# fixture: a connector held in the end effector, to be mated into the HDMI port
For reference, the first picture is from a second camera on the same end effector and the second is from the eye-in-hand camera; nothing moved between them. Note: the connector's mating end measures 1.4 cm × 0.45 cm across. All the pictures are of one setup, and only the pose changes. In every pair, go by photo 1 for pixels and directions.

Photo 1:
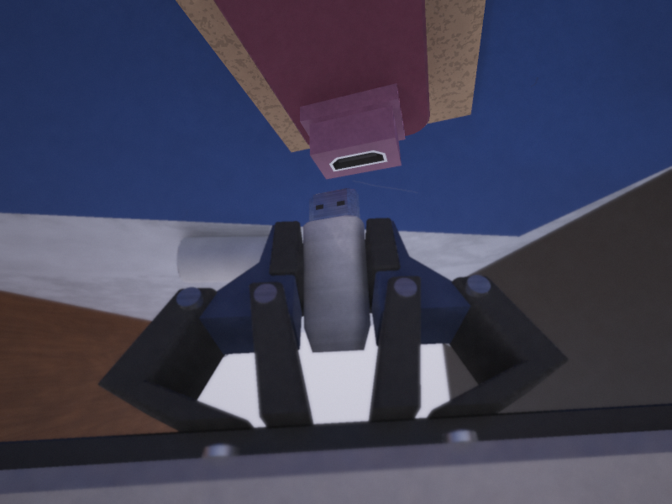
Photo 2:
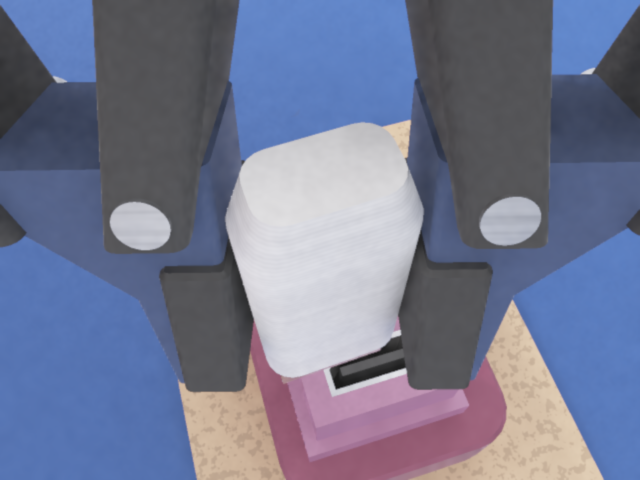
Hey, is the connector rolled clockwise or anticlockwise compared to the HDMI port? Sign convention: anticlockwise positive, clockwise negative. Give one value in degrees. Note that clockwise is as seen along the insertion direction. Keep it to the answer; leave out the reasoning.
2
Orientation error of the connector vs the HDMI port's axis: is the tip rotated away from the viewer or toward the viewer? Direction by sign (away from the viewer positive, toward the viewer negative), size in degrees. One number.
0
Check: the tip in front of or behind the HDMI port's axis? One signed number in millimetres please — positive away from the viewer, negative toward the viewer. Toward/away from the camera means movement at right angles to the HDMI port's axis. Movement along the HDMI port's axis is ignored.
2
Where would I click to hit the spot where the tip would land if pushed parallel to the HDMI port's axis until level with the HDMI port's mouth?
(331, 164)
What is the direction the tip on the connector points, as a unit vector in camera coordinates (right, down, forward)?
[-0.05, -0.95, 0.30]

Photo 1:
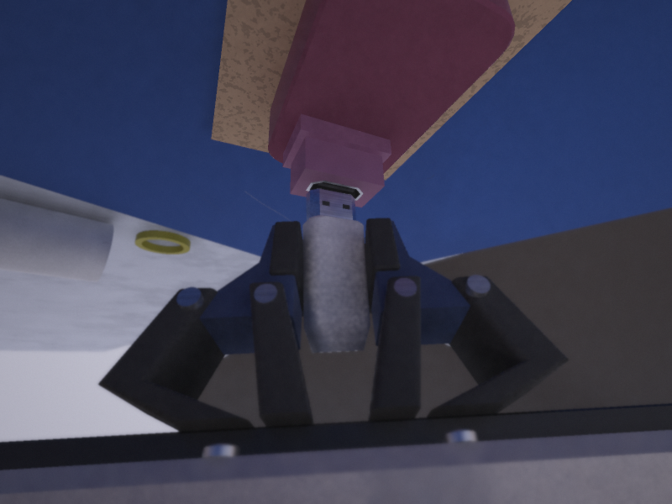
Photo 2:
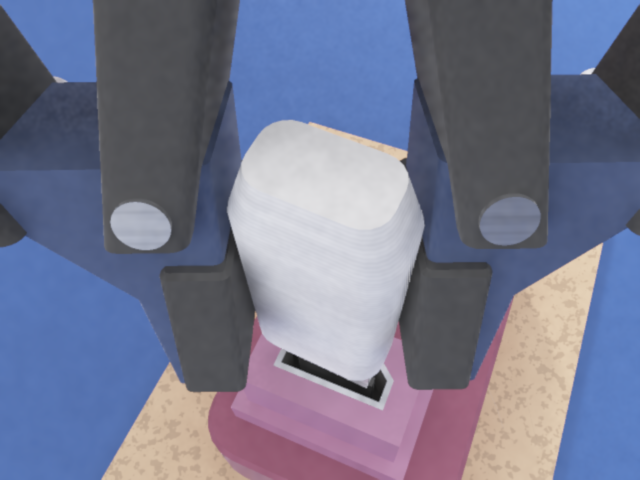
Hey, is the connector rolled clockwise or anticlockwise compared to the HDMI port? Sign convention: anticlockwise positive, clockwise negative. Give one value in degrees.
-2
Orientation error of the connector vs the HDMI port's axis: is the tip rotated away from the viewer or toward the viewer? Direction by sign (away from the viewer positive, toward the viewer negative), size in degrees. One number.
-3
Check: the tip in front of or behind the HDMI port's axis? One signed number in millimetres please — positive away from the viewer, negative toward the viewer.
-1
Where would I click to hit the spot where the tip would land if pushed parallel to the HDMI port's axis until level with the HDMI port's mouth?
(332, 188)
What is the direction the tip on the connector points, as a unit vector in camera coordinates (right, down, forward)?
[-0.05, -0.95, 0.30]

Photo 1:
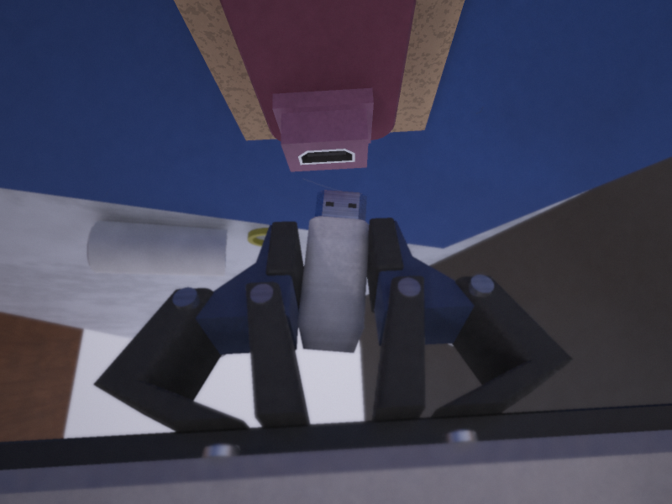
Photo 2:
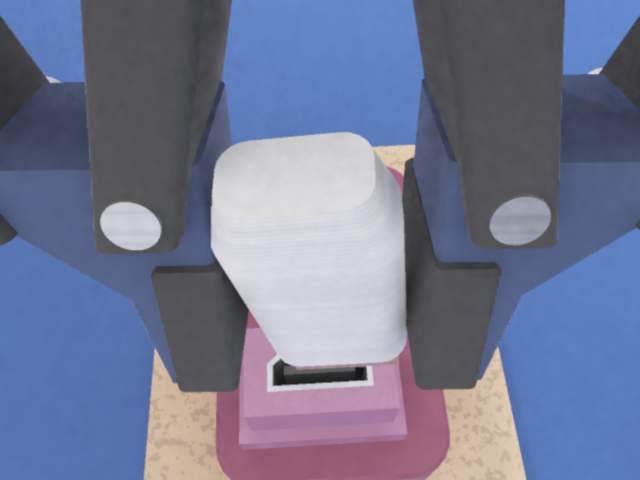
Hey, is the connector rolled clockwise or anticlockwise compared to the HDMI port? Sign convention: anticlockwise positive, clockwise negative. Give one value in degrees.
-3
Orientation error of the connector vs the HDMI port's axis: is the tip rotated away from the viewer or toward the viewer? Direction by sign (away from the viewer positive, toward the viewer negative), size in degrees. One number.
0
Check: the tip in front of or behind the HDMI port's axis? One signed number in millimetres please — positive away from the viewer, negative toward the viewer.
1
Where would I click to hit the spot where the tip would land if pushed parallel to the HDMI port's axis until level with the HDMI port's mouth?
(340, 159)
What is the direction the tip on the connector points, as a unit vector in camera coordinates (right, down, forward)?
[0.07, -0.95, 0.30]

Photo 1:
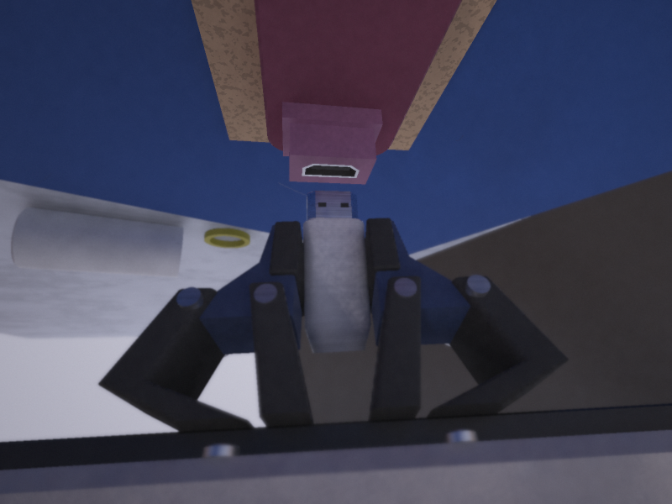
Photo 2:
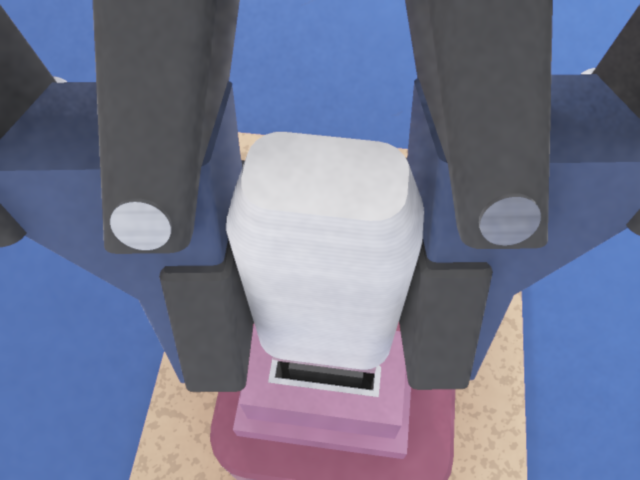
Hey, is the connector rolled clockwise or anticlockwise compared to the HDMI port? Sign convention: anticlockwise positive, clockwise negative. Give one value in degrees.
0
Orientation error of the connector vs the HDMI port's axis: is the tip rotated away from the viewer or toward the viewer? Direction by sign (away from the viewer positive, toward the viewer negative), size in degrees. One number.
0
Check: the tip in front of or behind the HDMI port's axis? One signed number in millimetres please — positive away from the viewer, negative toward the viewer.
0
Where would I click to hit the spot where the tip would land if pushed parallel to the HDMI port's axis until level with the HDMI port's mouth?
(331, 170)
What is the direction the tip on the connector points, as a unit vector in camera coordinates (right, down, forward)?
[-0.05, -0.96, 0.29]

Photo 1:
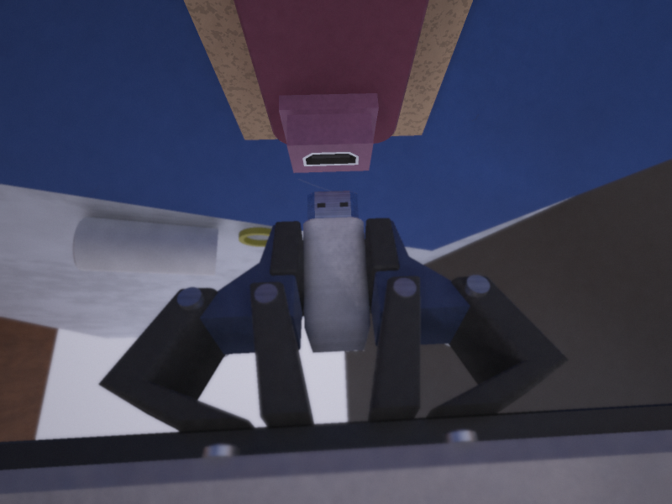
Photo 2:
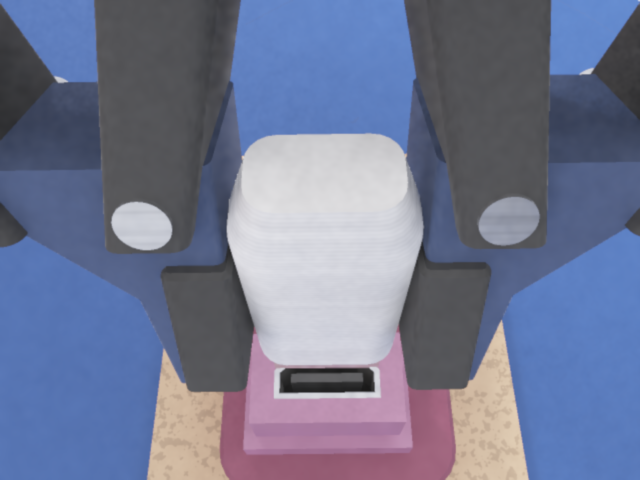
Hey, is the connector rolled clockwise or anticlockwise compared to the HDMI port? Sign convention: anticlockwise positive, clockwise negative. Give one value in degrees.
0
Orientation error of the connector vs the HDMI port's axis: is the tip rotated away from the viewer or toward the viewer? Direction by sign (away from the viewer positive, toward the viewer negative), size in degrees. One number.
0
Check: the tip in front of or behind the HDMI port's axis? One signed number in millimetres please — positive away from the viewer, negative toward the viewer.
0
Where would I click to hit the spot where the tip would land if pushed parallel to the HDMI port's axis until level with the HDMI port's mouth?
(330, 159)
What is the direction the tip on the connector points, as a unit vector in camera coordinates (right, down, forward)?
[-0.05, -0.95, 0.30]

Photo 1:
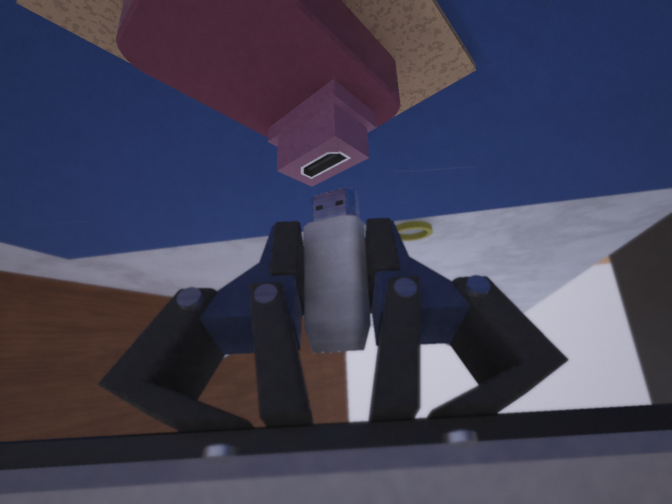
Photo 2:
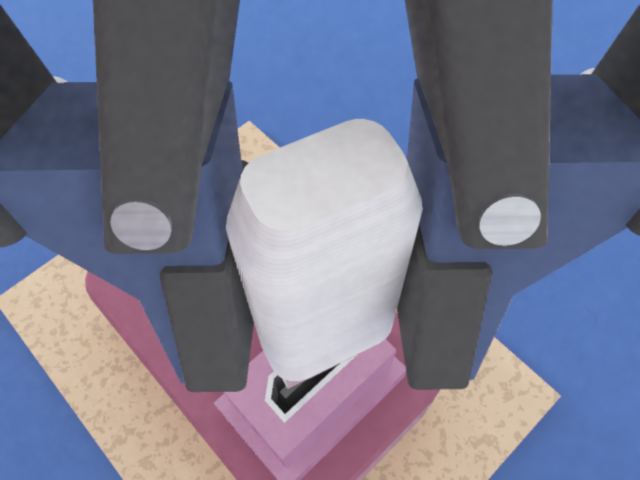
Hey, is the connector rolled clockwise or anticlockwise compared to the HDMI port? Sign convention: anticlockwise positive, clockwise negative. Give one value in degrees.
-17
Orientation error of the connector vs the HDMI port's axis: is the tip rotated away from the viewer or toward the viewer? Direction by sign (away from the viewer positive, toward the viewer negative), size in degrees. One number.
0
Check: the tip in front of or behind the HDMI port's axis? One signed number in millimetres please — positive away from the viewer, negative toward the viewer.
0
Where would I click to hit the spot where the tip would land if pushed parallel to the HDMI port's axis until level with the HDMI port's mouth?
(331, 165)
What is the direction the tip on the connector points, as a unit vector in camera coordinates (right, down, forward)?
[-0.05, -0.95, 0.30]
